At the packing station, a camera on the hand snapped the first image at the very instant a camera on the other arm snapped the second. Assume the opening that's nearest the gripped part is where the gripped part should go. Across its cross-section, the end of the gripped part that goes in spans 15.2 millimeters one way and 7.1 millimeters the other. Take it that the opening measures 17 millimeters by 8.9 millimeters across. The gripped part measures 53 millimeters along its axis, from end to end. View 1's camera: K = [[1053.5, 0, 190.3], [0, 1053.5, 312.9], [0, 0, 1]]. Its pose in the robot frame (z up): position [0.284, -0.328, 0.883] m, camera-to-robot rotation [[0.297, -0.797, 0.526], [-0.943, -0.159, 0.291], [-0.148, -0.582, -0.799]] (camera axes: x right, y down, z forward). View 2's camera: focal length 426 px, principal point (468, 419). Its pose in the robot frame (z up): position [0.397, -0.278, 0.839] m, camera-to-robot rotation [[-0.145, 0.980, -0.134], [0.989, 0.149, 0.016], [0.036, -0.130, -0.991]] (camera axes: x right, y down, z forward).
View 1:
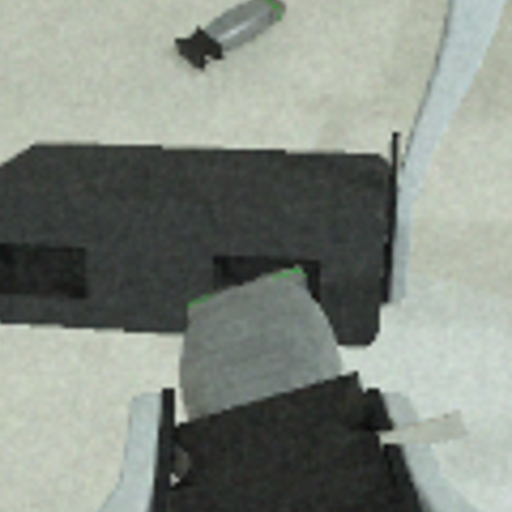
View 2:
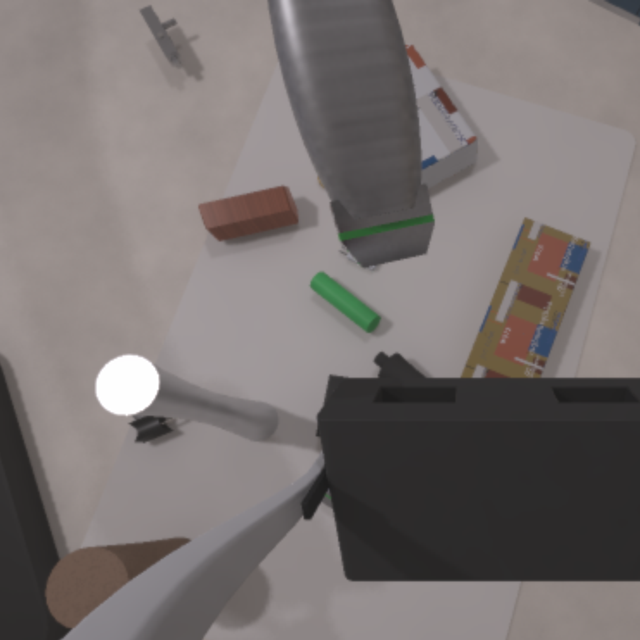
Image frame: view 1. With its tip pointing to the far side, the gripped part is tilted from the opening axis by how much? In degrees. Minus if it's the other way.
+3
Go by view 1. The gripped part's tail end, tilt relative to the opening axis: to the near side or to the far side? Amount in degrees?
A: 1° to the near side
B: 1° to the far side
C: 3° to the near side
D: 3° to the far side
C
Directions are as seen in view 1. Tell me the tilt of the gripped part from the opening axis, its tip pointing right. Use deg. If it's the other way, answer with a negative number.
-10
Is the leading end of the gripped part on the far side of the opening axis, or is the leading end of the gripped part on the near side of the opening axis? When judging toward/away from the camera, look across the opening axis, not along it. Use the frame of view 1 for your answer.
Near side
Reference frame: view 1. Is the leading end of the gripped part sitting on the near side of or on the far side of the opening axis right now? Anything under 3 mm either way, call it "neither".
Near side
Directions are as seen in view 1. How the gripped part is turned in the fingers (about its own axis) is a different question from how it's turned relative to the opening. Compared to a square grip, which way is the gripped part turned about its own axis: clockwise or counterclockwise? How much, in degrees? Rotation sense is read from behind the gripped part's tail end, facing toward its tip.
18° counterclockwise
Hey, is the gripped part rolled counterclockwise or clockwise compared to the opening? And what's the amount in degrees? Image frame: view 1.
18° counterclockwise
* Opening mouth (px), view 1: (265, 285)
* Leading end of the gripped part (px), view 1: (251, 297)
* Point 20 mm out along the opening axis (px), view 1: (247, 330)
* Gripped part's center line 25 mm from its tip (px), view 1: (261, 374)
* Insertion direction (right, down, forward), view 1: [0.19, -0.35, 0.92]
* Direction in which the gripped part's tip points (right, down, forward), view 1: [0.01, -0.36, 0.93]
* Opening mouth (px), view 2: (416, 393)
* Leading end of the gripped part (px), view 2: (393, 260)
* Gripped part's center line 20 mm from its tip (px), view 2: (358, 121)
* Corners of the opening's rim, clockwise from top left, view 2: (381, 386), (456, 386), (455, 402), (373, 402)
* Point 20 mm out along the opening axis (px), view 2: (411, 299)
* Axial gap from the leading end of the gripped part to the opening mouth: 28 mm
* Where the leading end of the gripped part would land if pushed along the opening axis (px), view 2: (404, 409)
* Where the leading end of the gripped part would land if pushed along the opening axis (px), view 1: (276, 238)
